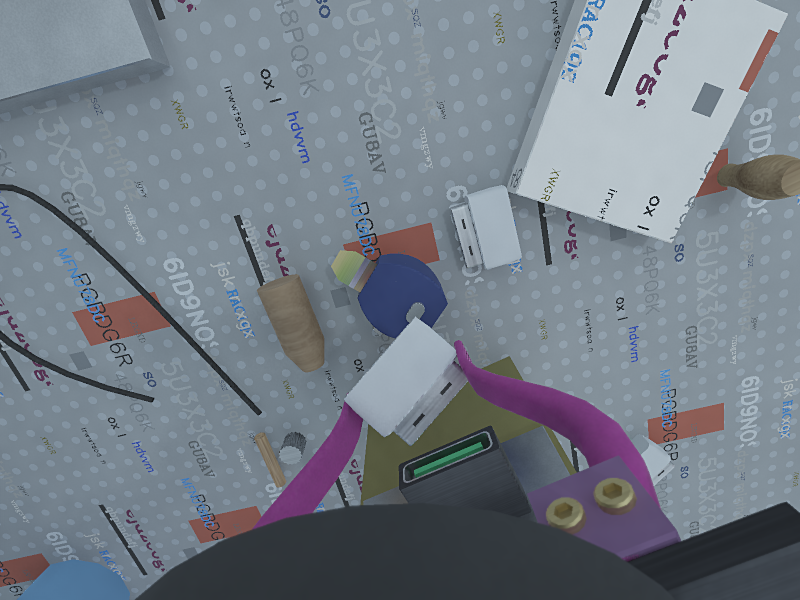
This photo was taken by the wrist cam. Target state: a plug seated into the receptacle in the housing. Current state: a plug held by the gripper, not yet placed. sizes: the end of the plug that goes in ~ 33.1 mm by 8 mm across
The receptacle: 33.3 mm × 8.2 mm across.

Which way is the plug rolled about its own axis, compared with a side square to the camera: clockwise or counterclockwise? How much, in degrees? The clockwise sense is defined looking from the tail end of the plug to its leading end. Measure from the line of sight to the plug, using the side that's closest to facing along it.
Clockwise, 7 degrees

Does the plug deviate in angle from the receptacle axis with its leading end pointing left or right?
Right

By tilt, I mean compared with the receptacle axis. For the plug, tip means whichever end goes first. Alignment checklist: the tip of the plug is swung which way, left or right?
right

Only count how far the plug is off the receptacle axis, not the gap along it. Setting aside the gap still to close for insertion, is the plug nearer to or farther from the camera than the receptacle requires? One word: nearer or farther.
farther

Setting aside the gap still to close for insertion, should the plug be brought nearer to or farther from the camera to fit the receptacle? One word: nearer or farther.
nearer

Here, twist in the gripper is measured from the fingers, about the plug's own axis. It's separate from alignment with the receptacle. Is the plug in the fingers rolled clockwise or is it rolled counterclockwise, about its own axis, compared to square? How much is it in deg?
Counterclockwise, 9 degrees

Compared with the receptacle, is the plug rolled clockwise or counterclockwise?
Counterclockwise

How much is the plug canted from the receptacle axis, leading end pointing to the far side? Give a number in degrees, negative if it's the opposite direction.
-20

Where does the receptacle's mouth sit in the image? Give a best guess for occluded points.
x=446, y=456

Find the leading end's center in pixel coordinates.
x=440, y=409

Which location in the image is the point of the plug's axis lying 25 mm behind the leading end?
x=388, y=364

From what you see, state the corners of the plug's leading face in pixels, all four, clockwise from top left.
x=468, y=373, x=472, y=376, x=410, y=447, x=410, y=440

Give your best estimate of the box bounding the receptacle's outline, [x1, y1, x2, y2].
[404, 431, 491, 482]

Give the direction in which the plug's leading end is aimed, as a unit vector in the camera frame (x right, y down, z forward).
[0.75, 0.66, -0.01]

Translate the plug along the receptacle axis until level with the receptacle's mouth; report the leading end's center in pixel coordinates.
x=456, y=438

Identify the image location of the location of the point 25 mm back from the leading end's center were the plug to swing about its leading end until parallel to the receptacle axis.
x=409, y=354

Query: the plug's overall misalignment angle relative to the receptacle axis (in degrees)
28 degrees
